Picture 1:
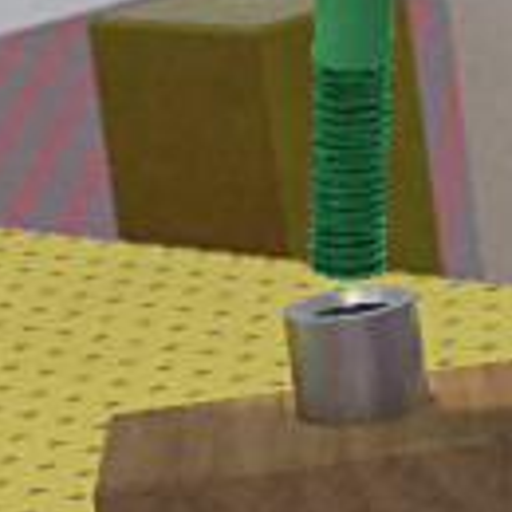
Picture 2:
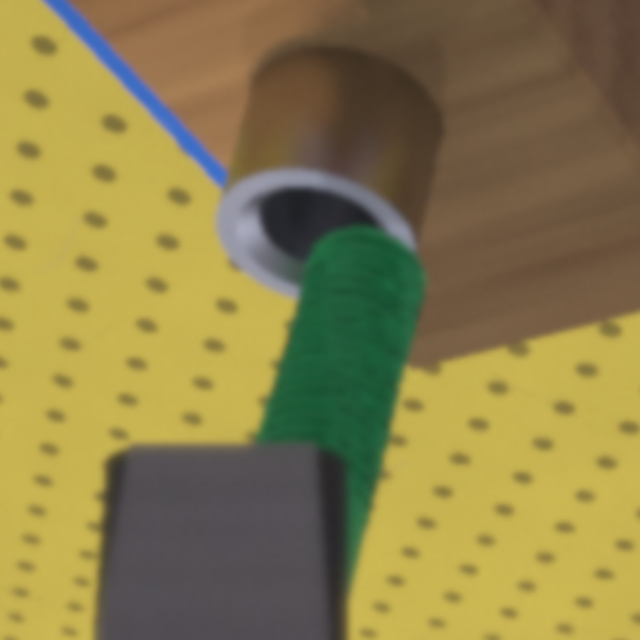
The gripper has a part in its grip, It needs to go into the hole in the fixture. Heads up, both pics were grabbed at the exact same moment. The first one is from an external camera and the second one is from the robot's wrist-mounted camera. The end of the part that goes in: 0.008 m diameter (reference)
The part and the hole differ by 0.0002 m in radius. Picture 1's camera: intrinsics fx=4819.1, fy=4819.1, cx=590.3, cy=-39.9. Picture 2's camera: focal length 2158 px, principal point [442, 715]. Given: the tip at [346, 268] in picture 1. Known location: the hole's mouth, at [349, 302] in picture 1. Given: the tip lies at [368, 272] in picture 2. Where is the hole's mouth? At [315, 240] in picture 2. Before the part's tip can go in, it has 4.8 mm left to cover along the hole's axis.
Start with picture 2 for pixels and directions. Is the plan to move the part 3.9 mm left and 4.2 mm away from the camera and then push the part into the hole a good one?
No. Tilt the part's back end 11° away from the camera, pivoting on its tip. Then make that move, and guide it straight in.
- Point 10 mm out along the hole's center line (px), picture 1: [335, 207]
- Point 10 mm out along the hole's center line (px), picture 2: [286, 358]
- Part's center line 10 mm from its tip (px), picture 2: [340, 375]
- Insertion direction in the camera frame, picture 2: [0.16, -0.88, 0.45]
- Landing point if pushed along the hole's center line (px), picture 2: [381, 216]
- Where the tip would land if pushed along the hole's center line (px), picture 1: [352, 315]
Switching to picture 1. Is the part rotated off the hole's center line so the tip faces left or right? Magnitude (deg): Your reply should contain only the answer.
Left, 9°
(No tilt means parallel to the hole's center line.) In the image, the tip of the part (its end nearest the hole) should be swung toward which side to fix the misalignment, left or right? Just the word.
right
